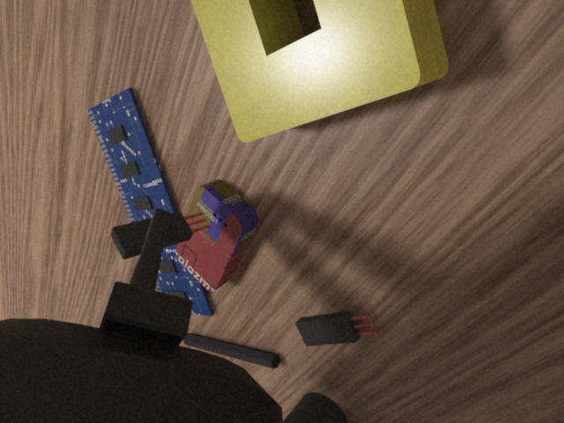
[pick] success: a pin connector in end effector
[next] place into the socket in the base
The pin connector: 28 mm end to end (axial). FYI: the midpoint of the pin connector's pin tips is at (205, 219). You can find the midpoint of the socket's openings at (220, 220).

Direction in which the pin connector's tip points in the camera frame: [0.72, -0.21, 0.67]
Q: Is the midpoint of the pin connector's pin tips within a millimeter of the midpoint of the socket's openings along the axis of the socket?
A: No
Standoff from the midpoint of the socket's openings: 4 mm
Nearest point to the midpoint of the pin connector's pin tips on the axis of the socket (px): (210, 224)
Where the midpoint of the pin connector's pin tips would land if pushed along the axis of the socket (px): (215, 215)
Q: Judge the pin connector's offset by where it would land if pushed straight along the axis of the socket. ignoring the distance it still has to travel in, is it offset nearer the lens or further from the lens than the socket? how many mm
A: further from the lens, 1 mm
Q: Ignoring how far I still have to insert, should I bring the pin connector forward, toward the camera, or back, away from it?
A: I should bring it forward.
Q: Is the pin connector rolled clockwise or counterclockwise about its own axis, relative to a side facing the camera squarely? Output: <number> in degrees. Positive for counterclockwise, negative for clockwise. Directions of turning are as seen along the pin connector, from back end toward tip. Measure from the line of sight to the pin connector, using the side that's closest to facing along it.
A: 30
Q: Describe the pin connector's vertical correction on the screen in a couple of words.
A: Move it down
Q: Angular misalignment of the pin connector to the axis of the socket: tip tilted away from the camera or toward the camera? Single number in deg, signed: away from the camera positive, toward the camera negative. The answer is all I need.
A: -5
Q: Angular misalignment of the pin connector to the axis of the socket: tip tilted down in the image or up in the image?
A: Down
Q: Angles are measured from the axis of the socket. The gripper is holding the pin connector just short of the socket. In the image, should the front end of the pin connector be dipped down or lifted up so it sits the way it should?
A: up
